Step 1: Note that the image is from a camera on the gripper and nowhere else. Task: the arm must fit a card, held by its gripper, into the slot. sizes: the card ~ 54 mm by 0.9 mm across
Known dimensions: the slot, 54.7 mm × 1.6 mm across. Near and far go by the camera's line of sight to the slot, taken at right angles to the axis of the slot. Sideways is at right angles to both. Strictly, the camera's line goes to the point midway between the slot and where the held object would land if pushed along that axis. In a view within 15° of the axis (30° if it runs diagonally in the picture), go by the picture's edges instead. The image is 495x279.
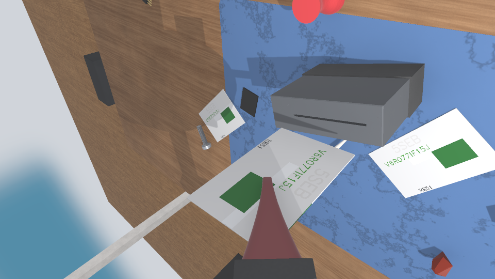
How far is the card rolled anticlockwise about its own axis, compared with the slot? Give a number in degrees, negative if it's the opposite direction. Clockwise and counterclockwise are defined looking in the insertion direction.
-10
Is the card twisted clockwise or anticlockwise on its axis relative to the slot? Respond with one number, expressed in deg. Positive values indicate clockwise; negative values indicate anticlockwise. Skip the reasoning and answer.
10
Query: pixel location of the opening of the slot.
(326, 119)
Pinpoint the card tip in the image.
(315, 140)
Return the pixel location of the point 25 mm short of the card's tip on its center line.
(293, 159)
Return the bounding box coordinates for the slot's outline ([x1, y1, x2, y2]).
[294, 114, 365, 126]
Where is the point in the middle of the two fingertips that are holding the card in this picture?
(267, 181)
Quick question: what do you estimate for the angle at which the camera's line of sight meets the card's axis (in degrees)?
43
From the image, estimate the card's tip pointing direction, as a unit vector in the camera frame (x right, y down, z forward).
[0.66, -0.46, 0.60]
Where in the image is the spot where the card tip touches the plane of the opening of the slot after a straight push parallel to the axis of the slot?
(329, 127)
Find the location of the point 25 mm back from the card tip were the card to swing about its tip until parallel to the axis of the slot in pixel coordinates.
(293, 159)
